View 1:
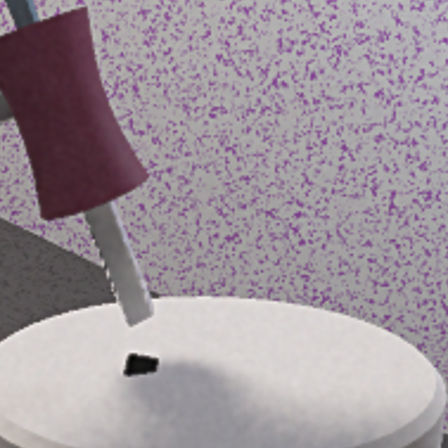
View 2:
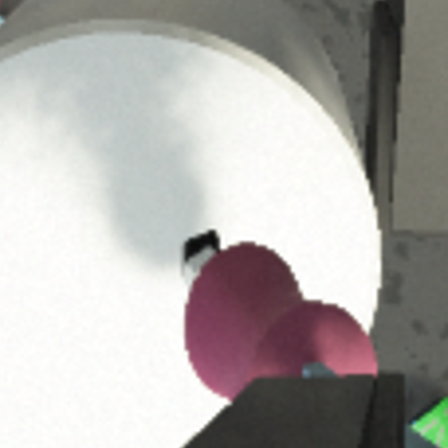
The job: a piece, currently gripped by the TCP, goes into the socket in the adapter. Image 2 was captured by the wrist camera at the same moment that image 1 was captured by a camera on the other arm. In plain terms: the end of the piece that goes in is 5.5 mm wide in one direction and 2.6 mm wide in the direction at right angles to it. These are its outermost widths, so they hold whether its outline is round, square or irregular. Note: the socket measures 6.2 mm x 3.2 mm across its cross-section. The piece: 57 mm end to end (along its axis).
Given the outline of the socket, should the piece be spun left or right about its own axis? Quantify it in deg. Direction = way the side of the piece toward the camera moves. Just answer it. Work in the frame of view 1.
left, 3.2°
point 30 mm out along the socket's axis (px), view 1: (136, 31)
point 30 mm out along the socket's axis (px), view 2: (188, 387)
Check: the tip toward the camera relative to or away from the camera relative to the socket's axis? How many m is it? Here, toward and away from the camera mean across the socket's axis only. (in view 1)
0.000 m
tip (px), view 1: (141, 315)
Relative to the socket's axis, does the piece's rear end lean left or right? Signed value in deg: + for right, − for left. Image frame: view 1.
-19.7
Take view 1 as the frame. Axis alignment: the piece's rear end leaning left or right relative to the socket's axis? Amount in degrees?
left, 19.7°
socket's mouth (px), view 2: (201, 261)
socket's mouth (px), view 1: (141, 364)
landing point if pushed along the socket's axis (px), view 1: (142, 365)
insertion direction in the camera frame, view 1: [-0.01, 0.92, 0.39]
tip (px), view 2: (198, 277)
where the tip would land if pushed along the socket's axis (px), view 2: (200, 260)
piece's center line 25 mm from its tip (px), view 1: (38, 48)
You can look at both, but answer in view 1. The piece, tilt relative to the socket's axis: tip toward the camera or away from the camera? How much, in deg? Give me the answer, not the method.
toward, 2.1°
